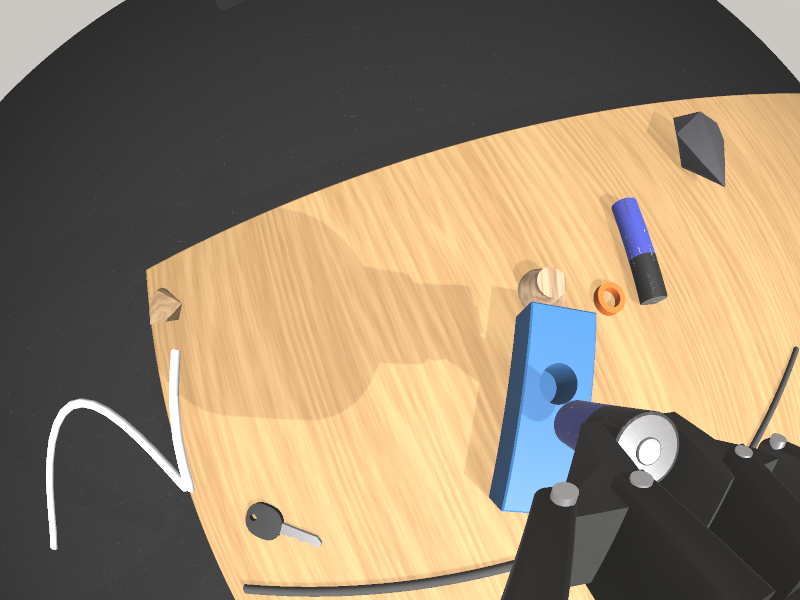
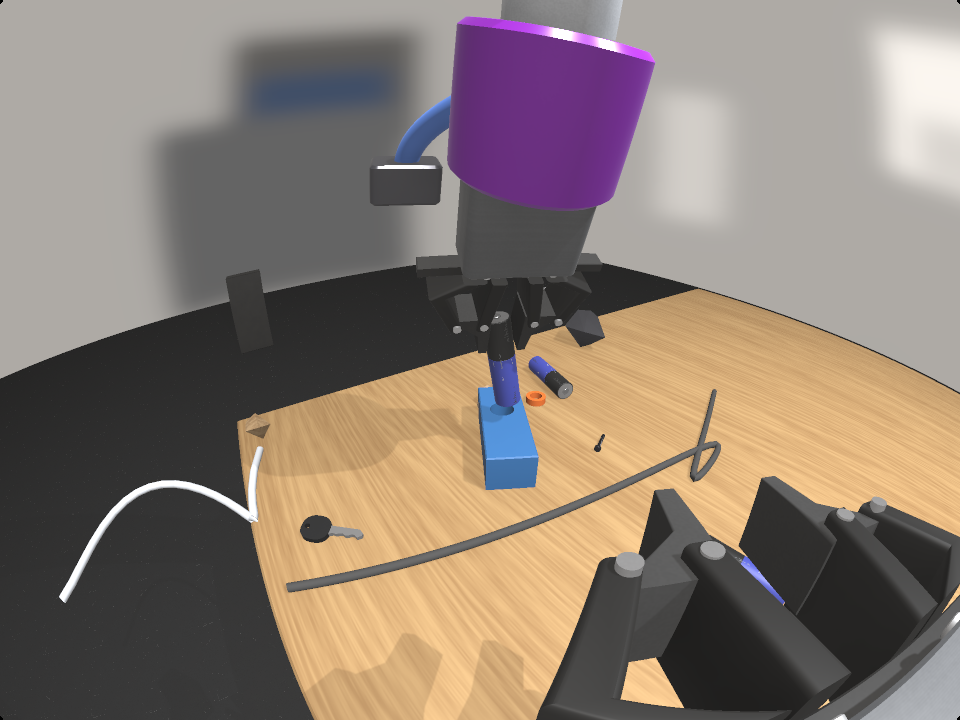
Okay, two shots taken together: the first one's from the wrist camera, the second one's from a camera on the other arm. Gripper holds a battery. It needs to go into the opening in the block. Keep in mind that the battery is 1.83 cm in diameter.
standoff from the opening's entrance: 19.2 mm
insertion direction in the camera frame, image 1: [0.05, 0.31, 0.95]
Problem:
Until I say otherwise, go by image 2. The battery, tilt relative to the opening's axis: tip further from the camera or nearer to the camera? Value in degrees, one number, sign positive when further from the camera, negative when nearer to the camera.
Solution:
+7.0
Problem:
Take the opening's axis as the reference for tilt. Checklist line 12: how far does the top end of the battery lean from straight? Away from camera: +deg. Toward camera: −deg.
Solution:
-7.0°
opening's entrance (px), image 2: x=502, y=409
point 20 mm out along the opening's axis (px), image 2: x=502, y=386
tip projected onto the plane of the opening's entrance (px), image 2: x=506, y=421
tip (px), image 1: x=575, y=423
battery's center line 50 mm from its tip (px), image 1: x=623, y=441
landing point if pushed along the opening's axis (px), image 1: x=557, y=422
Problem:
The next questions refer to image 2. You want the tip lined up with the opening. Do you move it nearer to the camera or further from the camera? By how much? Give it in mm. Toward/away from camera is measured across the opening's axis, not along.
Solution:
further, 16.8 mm
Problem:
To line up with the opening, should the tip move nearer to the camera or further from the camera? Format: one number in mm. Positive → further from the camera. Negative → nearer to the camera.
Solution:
+16.8
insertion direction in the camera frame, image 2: [0.00, 0.91, 0.42]
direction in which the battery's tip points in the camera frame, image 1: [0.22, 0.23, 0.95]
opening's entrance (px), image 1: x=559, y=383
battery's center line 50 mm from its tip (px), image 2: x=498, y=338
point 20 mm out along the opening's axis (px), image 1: x=577, y=379
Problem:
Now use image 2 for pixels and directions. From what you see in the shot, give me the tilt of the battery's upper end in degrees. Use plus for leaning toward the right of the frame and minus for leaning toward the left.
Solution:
-8.0°
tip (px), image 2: x=507, y=399
